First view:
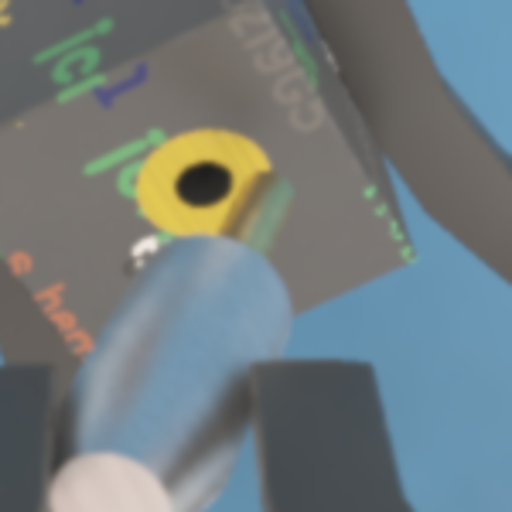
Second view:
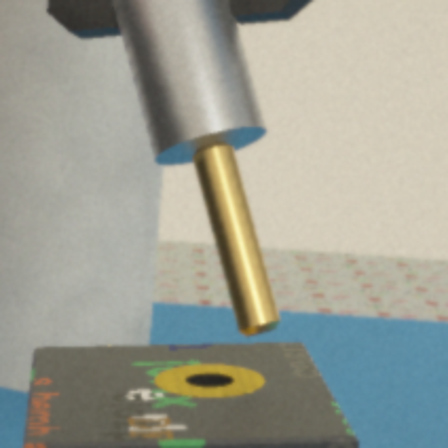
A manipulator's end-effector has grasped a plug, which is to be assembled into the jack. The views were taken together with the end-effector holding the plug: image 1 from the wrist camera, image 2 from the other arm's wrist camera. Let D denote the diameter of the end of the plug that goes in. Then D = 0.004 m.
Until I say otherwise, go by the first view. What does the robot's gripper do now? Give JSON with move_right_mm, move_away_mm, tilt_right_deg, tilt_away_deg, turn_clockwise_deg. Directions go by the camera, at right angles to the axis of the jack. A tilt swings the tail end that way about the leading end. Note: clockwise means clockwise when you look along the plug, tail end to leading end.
{"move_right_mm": -4.5, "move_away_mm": 1.5, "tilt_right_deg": 19, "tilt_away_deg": 18, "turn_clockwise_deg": 0}
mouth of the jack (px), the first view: [204, 184]
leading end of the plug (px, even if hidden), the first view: [269, 192]
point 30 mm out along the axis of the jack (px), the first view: [268, 476]
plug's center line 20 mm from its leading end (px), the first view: [203, 323]
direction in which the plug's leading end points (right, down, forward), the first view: [0.27, -0.35, 0.90]
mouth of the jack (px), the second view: [209, 380]
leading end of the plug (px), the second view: [261, 332]
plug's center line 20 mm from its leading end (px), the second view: [205, 126]
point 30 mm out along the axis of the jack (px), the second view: [211, 50]
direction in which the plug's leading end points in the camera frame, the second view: [0.26, 0.96, -0.11]
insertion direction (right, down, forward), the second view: [0.00, 0.97, 0.24]
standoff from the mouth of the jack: 0.44 cm
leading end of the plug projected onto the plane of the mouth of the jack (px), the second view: [260, 378]
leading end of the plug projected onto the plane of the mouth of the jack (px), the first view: [259, 154]
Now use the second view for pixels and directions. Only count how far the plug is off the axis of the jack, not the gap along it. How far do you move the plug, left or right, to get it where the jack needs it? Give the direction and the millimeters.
4.7 mm left
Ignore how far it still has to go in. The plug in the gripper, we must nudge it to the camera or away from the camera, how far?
To the camera, 0.8 mm.
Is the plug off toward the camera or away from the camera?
away from the camera
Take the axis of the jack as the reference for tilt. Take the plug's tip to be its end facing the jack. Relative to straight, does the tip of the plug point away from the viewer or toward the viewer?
toward
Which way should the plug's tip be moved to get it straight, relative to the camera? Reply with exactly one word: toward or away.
away
